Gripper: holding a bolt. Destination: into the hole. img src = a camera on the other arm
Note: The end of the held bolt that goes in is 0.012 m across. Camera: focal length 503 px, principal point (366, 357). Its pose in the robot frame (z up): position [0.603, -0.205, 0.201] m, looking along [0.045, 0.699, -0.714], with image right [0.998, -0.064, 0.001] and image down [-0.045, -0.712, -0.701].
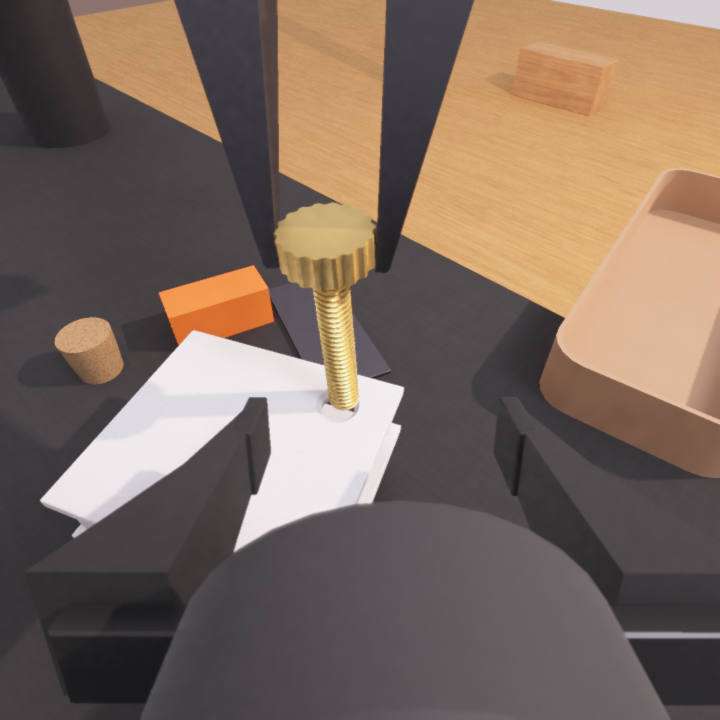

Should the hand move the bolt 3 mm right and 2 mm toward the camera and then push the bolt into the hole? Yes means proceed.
No. That move goes the wrong way. Tilt the bolt's back end 2 degrees right, pivoting on its lower end. Shift the bolt 3 mm left and 2 mm toward the camera. Then push it straight in.

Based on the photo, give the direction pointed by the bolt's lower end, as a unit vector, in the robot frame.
[0.04, 0.02, -1.00]

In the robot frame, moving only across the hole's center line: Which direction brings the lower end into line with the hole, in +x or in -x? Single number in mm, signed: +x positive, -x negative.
-3

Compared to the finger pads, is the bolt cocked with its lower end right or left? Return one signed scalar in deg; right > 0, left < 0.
4

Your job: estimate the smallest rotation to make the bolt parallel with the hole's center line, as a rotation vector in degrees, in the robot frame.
[-1, 2, 0]
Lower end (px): (344, 399)
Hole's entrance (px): (337, 404)
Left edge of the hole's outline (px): (320, 406)
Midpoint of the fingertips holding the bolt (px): (327, 269)
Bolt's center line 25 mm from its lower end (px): (339, 356)
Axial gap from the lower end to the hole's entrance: 0 mm
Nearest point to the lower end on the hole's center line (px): (337, 404)
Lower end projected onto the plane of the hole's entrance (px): (344, 399)
